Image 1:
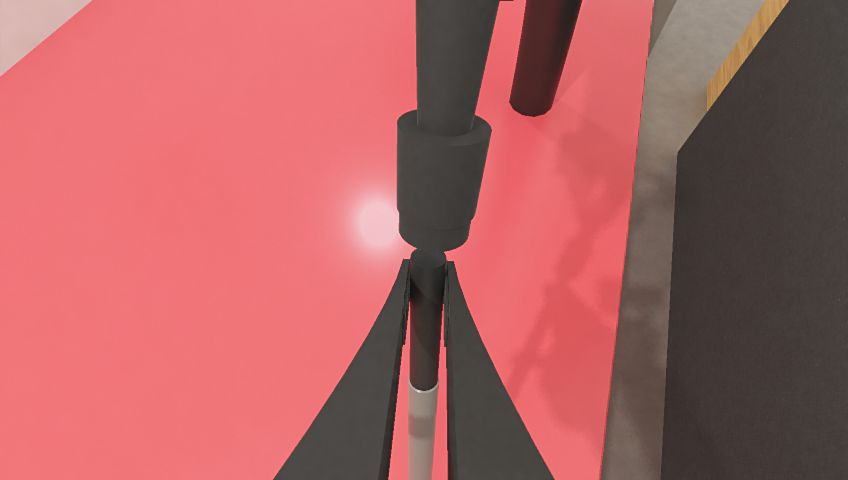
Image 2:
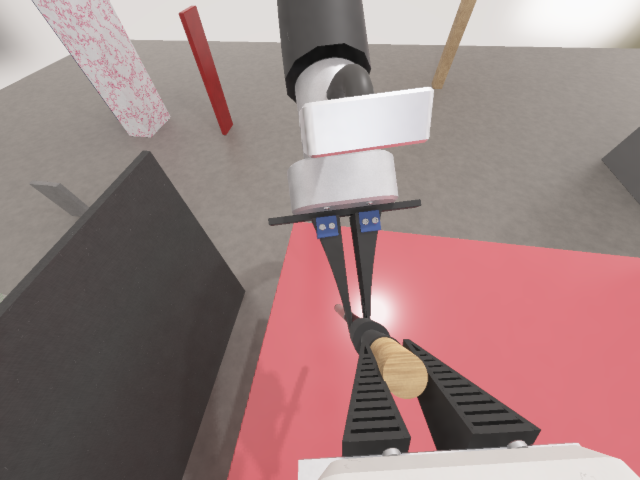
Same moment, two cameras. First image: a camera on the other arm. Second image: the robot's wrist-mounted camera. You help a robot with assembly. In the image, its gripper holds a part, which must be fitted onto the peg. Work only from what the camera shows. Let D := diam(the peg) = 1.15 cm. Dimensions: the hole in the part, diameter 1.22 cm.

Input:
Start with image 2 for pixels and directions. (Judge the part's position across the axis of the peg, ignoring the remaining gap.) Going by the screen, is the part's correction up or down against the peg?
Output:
The correction is up on the screen.
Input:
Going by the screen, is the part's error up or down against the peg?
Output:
The error is down on the screen.
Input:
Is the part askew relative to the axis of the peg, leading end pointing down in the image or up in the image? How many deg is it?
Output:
0.9 degrees down
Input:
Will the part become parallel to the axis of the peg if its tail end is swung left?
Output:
No
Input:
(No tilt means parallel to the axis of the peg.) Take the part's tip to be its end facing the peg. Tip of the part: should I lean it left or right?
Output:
Left.
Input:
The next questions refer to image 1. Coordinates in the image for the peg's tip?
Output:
(428, 257)
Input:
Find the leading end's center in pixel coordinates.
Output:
(433, 230)
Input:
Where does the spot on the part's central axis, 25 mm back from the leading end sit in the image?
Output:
(441, 156)
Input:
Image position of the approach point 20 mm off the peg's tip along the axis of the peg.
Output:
(430, 203)
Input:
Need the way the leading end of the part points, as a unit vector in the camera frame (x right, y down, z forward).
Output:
[-0.07, 0.79, 0.61]
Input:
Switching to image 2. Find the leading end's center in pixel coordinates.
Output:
(362, 331)
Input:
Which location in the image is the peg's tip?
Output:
(361, 327)
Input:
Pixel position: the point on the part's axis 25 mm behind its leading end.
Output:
(369, 338)
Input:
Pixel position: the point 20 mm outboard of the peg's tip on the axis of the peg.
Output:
(367, 331)
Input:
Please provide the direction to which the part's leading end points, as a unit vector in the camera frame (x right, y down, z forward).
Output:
[0.05, 0.18, 0.98]
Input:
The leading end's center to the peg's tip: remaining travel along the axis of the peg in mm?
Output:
9.1 mm
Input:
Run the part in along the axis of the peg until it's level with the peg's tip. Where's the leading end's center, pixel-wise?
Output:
(360, 329)
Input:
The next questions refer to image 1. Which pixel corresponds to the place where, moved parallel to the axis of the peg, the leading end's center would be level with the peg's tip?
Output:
(432, 253)
